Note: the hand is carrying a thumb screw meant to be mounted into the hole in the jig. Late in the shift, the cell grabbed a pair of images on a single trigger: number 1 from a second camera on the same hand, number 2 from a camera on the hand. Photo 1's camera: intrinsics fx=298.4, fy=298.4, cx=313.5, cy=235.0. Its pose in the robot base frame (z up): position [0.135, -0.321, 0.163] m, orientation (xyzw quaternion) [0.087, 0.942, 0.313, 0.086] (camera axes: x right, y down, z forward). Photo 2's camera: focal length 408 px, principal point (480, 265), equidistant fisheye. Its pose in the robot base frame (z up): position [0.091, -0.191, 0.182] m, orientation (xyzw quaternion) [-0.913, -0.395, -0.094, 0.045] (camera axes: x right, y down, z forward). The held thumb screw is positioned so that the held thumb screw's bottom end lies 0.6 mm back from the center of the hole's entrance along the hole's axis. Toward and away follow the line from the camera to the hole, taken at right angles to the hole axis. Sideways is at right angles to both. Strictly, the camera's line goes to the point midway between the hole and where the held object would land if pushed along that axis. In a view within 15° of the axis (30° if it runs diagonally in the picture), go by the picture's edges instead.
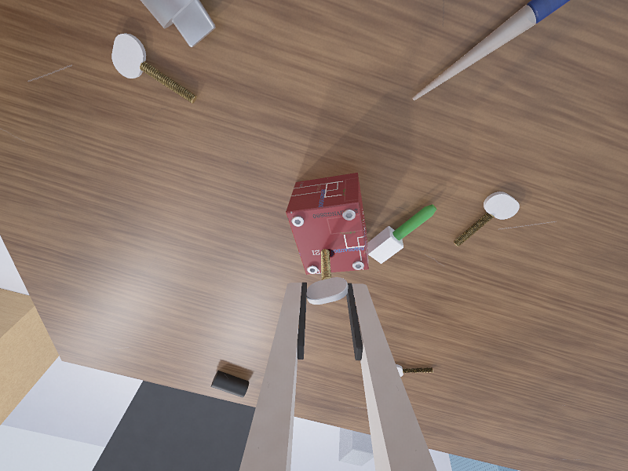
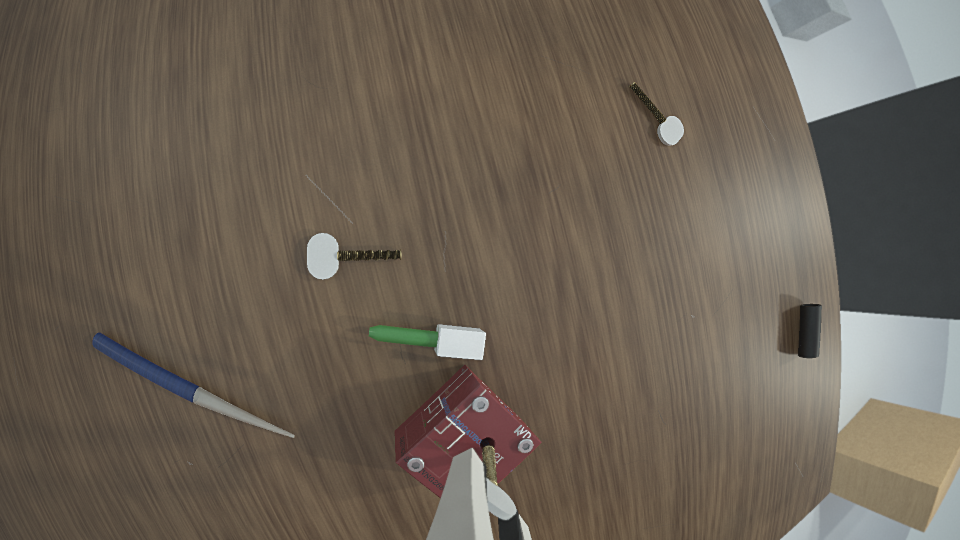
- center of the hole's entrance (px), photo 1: (329, 253)
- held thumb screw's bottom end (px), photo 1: (325, 252)
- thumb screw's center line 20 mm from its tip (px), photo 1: (326, 272)
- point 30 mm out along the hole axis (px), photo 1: (325, 293)
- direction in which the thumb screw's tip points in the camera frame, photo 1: [0.01, -0.45, 0.89]
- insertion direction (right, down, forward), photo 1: [0.11, -0.61, 0.79]
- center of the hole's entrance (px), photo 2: (487, 444)
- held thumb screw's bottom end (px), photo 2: (488, 450)
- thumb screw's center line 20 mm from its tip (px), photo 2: (489, 474)
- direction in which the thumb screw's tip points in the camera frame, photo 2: [0.00, 0.00, 1.00]
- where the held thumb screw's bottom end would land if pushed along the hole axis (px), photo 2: (488, 450)
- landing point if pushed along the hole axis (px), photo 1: (325, 251)

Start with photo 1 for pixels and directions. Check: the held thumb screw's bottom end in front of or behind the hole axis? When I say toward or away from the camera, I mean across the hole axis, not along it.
in front

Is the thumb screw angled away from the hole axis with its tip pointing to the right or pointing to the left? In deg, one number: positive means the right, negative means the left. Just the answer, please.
-5

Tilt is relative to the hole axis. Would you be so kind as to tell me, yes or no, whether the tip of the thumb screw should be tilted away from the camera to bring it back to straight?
No

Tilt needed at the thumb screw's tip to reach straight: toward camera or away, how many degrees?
Toward, 11°

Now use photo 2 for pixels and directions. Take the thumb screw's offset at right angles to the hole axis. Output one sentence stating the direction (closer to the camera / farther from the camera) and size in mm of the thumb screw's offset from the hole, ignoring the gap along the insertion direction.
The thumb screw is 2.5 mm farther from the camera.
